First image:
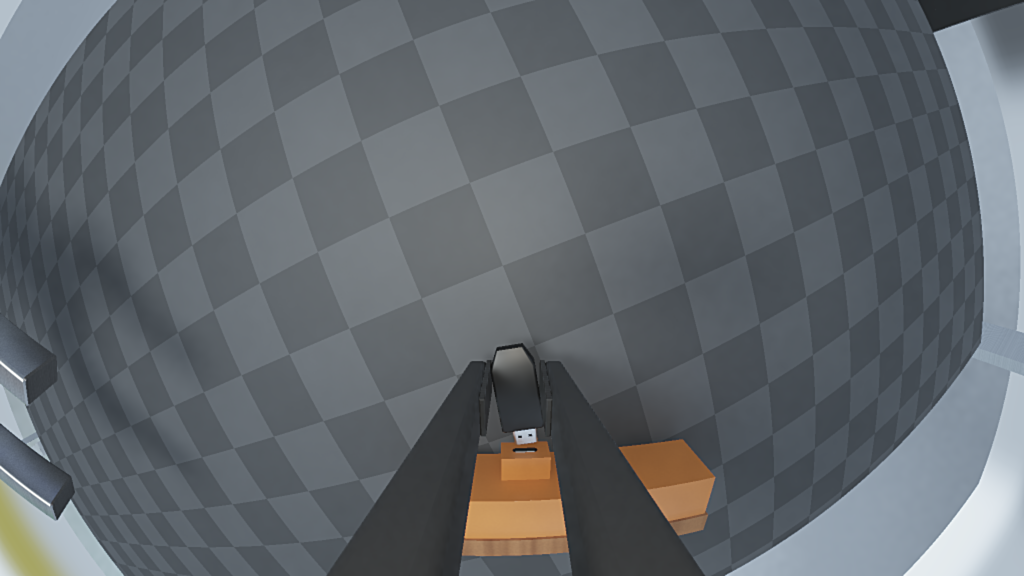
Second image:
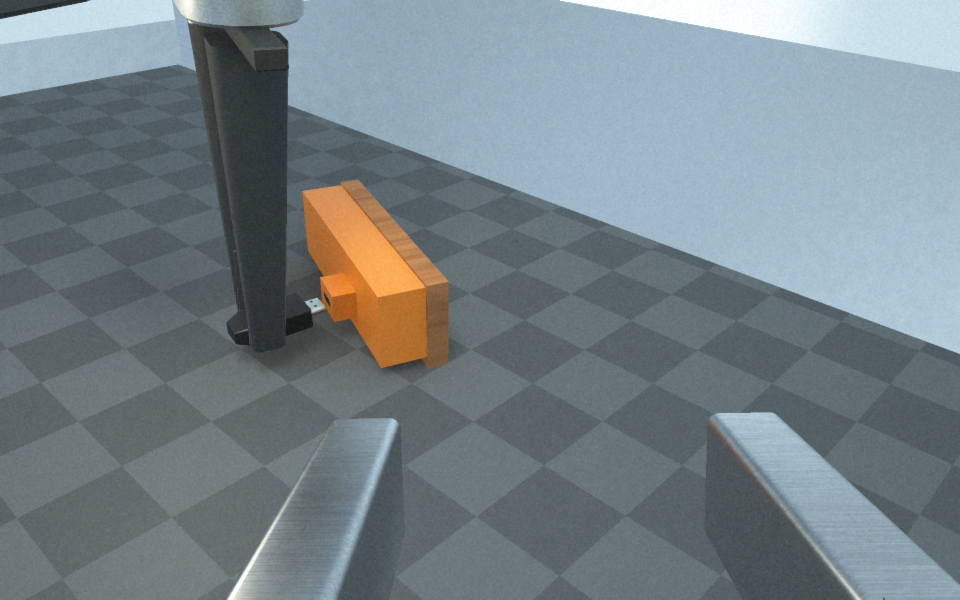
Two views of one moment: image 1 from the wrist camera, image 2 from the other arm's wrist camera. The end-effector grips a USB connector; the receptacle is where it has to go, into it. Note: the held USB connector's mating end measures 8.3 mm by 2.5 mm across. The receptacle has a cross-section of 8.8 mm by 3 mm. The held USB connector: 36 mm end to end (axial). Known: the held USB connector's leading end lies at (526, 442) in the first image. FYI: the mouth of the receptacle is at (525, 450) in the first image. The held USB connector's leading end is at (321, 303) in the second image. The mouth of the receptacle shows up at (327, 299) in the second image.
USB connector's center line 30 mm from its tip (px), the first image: (512, 363)
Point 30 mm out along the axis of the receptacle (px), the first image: (525, 371)
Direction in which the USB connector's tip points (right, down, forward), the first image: [0.16, 0.98, 0.12]
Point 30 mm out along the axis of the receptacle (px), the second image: (248, 315)
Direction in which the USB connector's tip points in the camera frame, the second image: [0.83, -0.30, 0.48]
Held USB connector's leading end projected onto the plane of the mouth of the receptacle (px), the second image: (326, 302)
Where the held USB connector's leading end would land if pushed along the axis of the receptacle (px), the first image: (526, 447)
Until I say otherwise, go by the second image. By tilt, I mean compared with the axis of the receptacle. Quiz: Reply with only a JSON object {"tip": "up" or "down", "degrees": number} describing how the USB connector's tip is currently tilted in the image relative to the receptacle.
{"tip": "up", "degrees": 6}
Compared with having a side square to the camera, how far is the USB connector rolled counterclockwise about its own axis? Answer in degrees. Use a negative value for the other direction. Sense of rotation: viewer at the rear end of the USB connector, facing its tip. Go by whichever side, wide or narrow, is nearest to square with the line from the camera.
-35
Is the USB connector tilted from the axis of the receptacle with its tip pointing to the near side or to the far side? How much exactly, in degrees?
Far side, 7°
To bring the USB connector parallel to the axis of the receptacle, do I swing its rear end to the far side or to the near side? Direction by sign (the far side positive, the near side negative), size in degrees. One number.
7
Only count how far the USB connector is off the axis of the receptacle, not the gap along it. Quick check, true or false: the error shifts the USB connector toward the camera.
False
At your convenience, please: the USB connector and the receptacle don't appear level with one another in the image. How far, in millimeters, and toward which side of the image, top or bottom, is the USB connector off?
Toward the bottom, 1 mm
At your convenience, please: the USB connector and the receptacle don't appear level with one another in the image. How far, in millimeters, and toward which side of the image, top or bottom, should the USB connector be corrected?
Toward the top, 1 mm
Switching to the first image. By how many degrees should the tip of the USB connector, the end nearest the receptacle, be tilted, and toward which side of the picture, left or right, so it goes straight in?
9° to the left
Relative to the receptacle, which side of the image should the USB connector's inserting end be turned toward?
Left
